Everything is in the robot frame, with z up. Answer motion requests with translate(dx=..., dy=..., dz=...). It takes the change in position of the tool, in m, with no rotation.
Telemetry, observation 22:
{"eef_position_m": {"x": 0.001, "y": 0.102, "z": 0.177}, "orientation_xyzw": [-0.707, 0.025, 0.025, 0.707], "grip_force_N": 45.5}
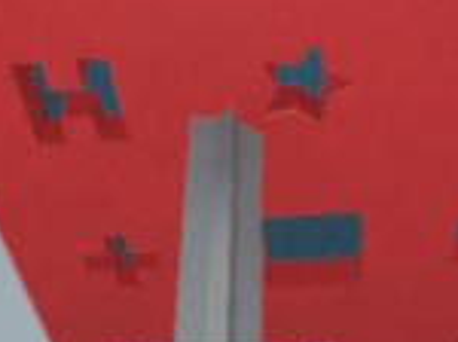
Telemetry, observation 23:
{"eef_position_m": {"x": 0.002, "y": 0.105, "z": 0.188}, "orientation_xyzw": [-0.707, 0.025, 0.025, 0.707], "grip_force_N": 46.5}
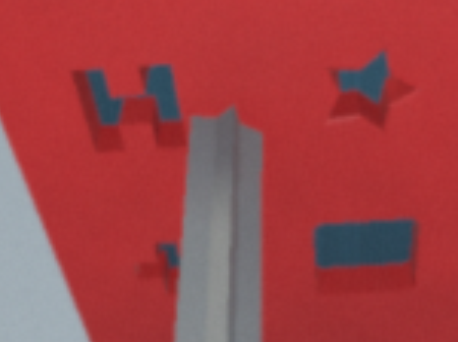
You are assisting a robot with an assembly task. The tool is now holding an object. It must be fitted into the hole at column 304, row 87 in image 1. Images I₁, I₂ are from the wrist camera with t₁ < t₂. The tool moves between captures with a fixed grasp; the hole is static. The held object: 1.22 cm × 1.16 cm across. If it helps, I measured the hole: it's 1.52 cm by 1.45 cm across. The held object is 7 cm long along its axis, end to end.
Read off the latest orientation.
[-0.707, 0.025, 0.025, 0.707]
